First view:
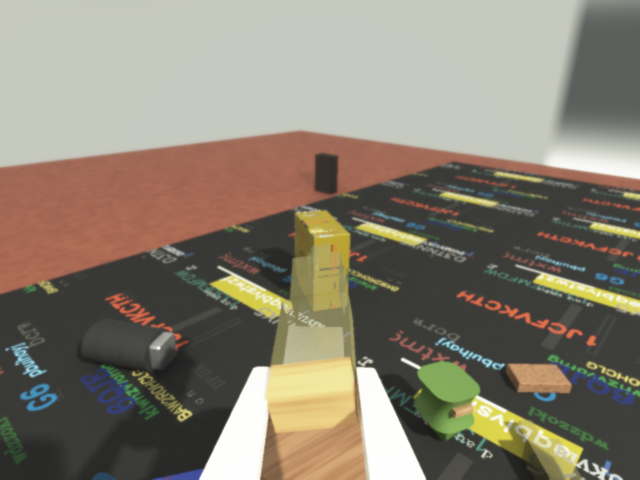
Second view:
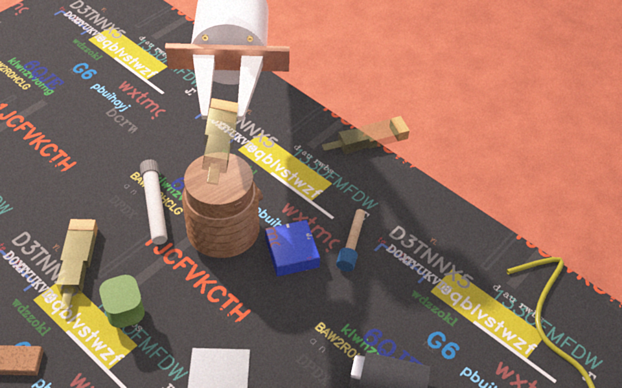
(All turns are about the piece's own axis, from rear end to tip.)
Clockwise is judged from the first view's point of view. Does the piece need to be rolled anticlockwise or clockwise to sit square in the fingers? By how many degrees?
clockwise, 11 degrees

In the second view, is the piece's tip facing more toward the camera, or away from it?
toward

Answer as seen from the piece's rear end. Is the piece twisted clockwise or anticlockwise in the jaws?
anticlockwise

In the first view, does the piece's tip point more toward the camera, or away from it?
away
